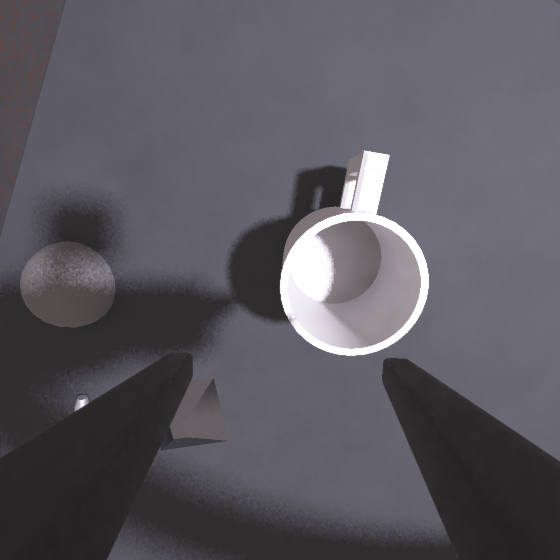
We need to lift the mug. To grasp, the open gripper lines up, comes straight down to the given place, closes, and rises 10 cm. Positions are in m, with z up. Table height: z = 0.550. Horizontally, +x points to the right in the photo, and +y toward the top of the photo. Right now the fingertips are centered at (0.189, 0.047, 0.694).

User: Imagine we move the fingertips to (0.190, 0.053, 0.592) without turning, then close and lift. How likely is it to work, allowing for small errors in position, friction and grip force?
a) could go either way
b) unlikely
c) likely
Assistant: c

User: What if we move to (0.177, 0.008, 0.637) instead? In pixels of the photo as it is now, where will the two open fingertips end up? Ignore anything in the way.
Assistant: (203, 385) and (322, 388)

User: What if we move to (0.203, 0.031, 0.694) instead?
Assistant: (239, 413) and (423, 418)

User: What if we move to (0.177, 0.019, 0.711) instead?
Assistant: (140, 488) and (347, 494)

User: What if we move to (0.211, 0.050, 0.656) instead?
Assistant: (270, 318) and (414, 321)

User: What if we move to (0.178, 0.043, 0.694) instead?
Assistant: (157, 377) and (344, 381)

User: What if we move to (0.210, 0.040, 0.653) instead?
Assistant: (268, 337) and (407, 341)

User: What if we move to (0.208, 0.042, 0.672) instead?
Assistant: (261, 351) and (419, 354)

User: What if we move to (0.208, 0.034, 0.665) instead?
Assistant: (262, 363) and (411, 367)
